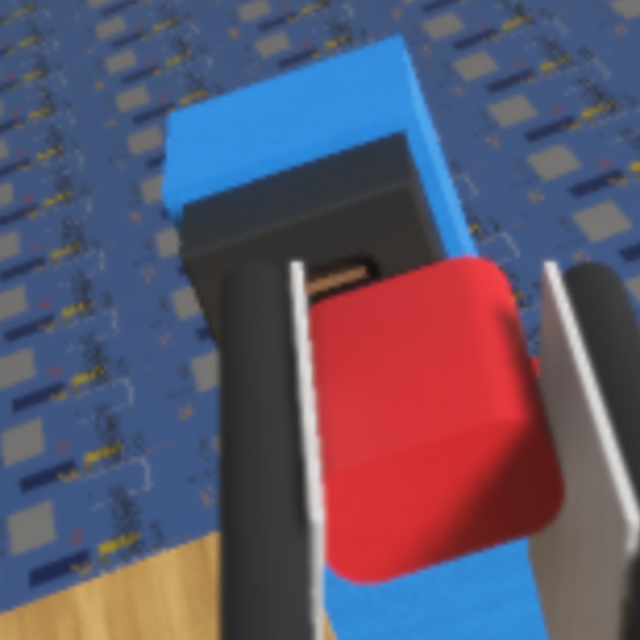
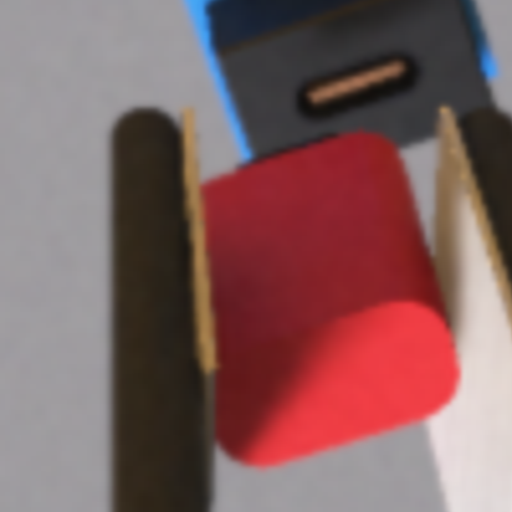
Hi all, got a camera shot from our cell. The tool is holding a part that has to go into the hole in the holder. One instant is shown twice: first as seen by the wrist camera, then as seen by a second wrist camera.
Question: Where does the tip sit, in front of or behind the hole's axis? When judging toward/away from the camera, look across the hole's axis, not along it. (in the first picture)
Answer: In front
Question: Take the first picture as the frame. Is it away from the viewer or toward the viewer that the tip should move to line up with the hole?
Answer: Away
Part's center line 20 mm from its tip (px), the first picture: (420, 410)
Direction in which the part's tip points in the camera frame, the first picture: [0.00, -0.40, 0.92]
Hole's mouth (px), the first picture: (321, 289)
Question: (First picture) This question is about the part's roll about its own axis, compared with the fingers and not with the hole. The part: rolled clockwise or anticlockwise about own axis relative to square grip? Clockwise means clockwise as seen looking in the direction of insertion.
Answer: Anticlockwise
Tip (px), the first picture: (398, 287)
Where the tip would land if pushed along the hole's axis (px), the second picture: (283, 125)
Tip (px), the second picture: (291, 162)
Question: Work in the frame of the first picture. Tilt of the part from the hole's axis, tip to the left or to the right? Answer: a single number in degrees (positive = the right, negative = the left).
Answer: -1
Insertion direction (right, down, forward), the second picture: [-0.02, -0.40, 0.92]
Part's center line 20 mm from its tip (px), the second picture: (313, 289)
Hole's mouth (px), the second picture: (357, 86)
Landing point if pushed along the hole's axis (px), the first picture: (393, 252)
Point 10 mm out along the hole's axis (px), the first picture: (324, 344)
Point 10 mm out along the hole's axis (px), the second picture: (373, 140)
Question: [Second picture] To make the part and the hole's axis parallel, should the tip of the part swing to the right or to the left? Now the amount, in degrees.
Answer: Left, 1 degree
